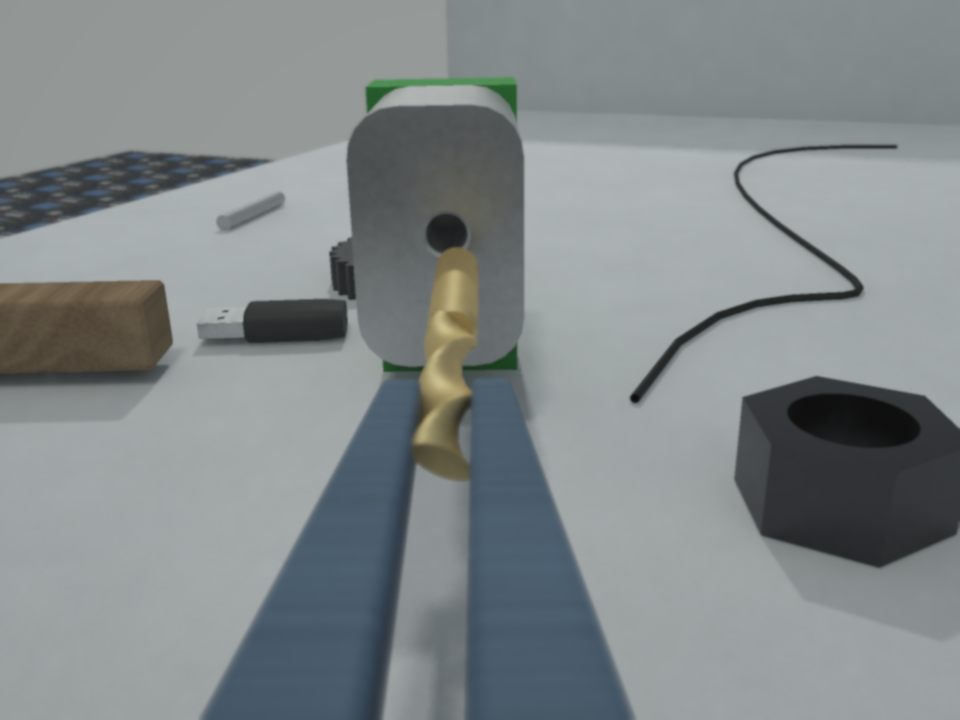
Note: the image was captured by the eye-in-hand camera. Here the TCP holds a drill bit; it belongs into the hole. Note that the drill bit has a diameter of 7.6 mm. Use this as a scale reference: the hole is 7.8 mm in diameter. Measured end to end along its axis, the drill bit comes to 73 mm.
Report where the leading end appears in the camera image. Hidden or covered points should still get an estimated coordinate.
[457, 266]
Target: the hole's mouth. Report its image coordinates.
[446, 235]
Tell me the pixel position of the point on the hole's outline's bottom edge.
[446, 255]
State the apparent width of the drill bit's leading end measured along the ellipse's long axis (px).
34 px
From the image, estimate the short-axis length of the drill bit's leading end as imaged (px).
32 px
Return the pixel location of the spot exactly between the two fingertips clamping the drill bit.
[446, 400]
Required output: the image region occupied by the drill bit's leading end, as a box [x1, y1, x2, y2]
[440, 250, 474, 282]
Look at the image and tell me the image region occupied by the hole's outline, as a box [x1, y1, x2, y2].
[425, 214, 467, 255]
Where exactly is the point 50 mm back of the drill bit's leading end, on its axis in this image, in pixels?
[448, 377]
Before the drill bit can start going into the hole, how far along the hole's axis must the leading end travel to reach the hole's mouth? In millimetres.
Can't tell exactly when looking along the axis: probably 0 to 12 mm. A side view would settle it.
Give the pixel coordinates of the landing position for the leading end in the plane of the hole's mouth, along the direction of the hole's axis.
[458, 253]
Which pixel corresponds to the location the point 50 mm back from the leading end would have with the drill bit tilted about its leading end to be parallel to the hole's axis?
[448, 375]
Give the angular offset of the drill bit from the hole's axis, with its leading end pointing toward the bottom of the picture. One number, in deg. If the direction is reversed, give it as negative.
0
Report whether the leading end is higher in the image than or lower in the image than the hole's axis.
lower
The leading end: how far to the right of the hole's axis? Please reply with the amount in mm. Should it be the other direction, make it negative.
2.2
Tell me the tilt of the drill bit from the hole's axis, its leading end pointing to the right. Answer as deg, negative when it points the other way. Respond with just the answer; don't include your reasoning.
0
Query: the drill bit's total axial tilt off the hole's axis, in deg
0 degrees
